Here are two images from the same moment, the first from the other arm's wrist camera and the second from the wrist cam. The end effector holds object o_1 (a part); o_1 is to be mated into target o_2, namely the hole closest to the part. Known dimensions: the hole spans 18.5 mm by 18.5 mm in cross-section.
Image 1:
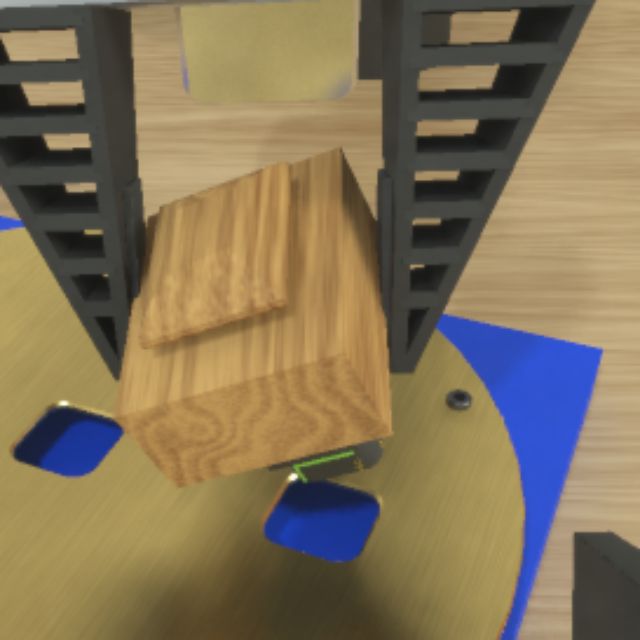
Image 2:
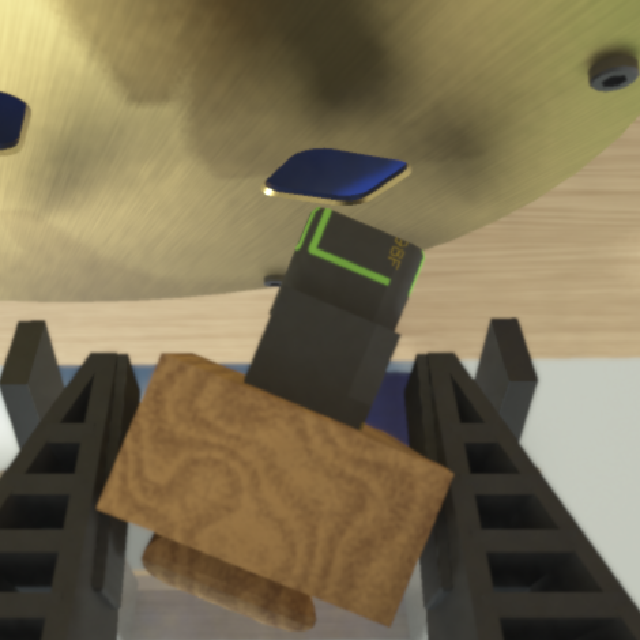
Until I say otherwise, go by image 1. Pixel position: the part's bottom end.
[340, 440]
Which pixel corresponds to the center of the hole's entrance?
[322, 514]
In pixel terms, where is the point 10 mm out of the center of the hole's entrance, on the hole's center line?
[323, 476]
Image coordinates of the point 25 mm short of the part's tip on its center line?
[284, 354]
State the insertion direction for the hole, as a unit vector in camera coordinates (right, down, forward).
[0.03, 0.75, 0.66]
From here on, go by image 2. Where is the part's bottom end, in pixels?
[364, 236]
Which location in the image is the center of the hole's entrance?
[334, 179]
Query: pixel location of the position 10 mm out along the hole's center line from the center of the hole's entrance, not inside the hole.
[336, 242]
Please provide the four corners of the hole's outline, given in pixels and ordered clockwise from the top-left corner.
[256, 192], [306, 146], [419, 165], [357, 207]
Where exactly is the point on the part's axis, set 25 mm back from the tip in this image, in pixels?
[297, 398]
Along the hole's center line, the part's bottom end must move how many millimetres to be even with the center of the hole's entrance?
11.6 mm
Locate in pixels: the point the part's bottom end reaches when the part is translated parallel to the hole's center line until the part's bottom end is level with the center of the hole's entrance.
[361, 159]
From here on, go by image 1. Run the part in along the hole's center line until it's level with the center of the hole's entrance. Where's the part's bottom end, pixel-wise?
[338, 485]
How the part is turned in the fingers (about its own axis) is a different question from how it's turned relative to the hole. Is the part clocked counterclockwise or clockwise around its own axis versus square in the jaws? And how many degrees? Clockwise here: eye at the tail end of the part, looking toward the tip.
2° clockwise
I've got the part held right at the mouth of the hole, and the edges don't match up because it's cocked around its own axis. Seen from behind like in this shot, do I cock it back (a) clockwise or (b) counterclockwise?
a
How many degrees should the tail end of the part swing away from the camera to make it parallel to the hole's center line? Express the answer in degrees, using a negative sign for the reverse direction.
10
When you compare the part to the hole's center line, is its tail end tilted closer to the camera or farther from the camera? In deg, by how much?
10° closer
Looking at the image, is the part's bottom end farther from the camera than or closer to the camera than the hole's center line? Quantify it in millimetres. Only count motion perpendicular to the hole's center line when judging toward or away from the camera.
7.7 mm farther
